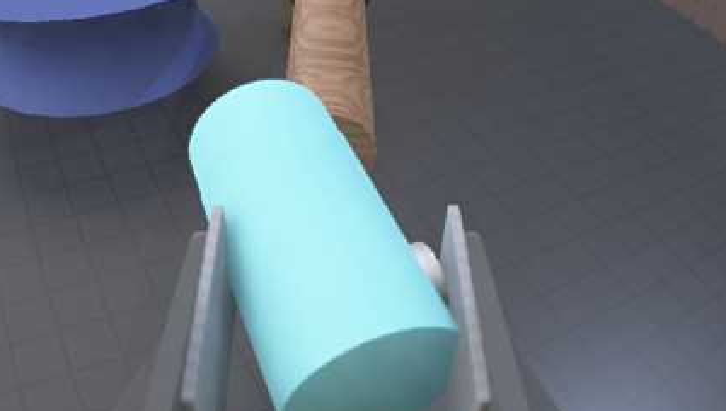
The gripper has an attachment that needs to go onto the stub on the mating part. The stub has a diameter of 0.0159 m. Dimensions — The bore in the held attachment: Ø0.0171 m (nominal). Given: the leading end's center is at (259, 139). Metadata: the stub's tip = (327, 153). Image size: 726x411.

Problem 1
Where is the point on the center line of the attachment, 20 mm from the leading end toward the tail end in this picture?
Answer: (302, 231)
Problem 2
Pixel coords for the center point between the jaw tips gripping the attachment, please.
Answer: (335, 254)
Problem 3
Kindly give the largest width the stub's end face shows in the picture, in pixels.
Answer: 96
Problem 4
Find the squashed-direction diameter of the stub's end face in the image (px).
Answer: 75
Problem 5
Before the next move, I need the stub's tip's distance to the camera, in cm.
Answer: 11.6 cm
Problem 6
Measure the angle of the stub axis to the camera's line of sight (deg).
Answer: 39
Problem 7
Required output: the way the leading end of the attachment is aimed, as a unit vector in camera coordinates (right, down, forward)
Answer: [-0.35, -0.65, 0.67]
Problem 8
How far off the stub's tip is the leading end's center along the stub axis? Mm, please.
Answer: 6 mm
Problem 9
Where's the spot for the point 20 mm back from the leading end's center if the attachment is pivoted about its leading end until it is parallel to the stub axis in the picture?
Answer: (247, 233)
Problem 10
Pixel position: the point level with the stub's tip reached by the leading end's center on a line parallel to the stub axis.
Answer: (263, 115)
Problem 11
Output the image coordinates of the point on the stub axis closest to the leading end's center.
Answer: (327, 178)
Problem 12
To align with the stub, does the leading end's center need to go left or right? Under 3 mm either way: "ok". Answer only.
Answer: right
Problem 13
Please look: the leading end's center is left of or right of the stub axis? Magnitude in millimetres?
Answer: 11 mm left
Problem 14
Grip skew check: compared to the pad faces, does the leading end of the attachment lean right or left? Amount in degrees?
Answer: 21 deg left
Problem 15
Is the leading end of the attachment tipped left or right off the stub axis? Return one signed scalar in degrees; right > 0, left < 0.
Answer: -21
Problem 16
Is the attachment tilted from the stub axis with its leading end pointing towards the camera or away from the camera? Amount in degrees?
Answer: 1 deg towards
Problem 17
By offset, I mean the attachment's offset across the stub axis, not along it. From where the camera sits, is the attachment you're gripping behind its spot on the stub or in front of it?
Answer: In front
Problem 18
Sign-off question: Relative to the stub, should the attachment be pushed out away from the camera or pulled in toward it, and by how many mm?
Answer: Out away from the camera, 7 mm
